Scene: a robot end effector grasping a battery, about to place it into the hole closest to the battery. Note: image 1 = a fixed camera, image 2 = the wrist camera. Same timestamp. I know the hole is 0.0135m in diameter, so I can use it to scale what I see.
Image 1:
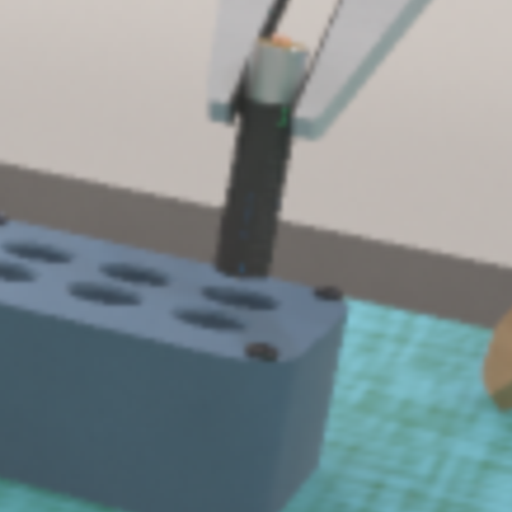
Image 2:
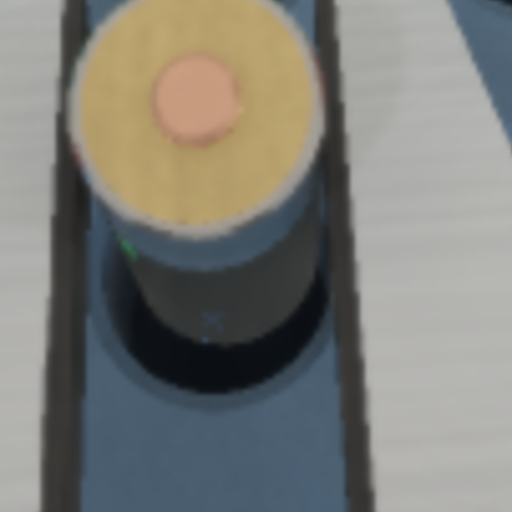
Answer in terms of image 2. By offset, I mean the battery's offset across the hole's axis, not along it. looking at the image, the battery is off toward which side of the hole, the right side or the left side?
the right side
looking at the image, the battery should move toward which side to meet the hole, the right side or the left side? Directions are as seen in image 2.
the left side
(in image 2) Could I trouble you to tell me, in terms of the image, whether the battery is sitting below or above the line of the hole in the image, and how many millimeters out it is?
Above, 0.6 mm
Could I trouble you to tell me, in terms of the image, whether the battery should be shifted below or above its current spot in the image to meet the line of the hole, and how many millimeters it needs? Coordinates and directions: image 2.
Below, 0.6 mm
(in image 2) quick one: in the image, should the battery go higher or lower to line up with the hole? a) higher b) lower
b
